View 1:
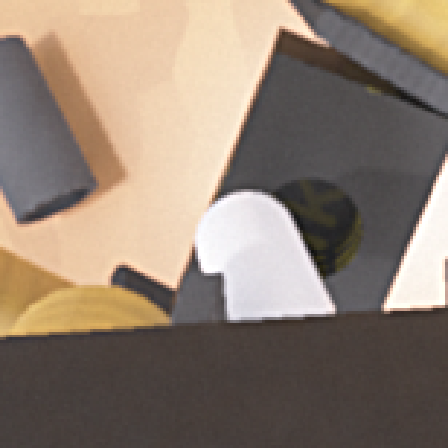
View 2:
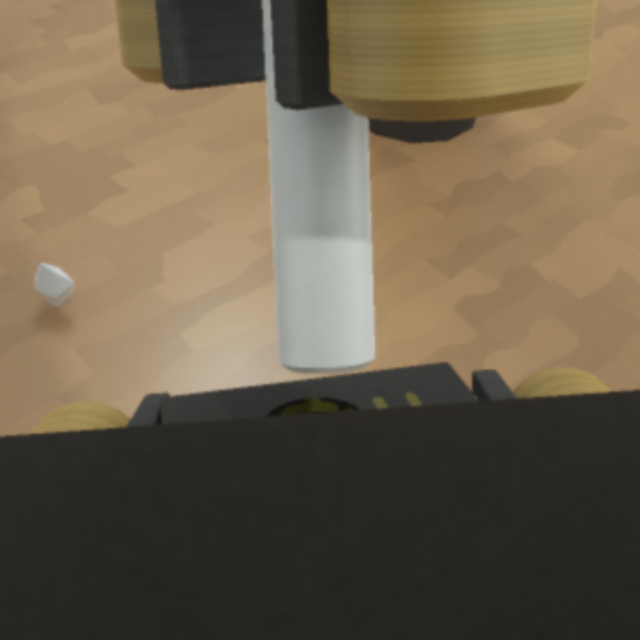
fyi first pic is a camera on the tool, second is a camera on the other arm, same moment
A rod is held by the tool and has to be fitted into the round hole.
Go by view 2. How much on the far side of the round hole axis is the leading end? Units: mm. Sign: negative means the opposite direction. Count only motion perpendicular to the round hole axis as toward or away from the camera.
-5.0
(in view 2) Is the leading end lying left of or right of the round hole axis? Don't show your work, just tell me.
right
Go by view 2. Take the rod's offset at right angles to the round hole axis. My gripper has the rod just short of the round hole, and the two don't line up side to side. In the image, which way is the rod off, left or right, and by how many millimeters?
Right, 1.1 mm
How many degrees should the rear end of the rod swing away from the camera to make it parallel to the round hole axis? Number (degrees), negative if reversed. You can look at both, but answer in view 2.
-14
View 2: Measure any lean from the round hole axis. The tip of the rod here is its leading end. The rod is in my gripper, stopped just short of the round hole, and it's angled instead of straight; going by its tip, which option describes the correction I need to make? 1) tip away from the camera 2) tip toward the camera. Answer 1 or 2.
1
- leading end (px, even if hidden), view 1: (244, 234)
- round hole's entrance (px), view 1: (309, 230)
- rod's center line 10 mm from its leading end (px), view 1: (266, 292)
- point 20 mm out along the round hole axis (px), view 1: (308, 311)
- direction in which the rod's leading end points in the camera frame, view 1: [-0.22, -0.33, 0.92]
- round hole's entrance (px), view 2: (314, 421)
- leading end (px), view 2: (326, 365)
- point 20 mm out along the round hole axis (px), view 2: (304, 187)
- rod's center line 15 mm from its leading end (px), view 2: (319, 164)
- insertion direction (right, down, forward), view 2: [0.02, 0.94, 0.34]
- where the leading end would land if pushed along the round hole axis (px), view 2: (329, 451)
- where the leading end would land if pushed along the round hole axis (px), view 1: (248, 209)
